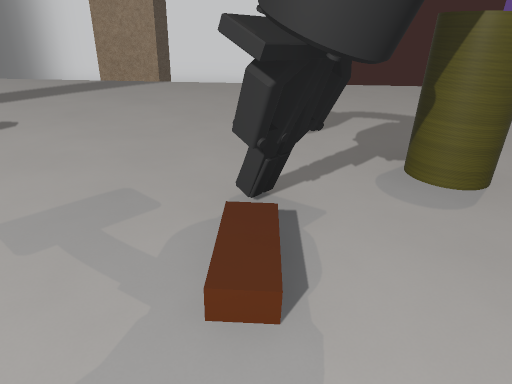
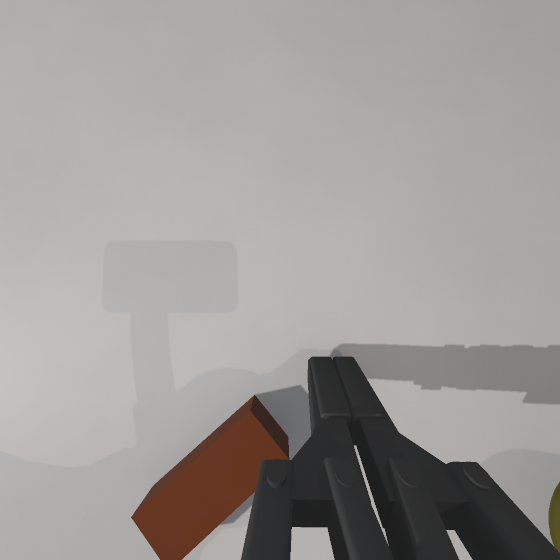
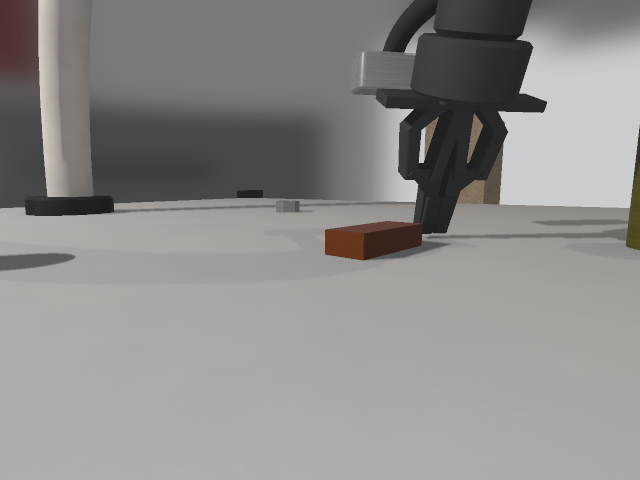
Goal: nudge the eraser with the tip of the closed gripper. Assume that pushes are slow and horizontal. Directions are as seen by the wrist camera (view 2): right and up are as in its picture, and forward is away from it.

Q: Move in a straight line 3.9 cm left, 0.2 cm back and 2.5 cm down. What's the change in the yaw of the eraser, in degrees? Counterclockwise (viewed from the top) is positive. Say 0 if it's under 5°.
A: 11

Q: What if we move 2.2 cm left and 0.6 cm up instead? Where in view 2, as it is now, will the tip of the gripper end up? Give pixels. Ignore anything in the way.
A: (280, 355)

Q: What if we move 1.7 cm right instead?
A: (371, 368)
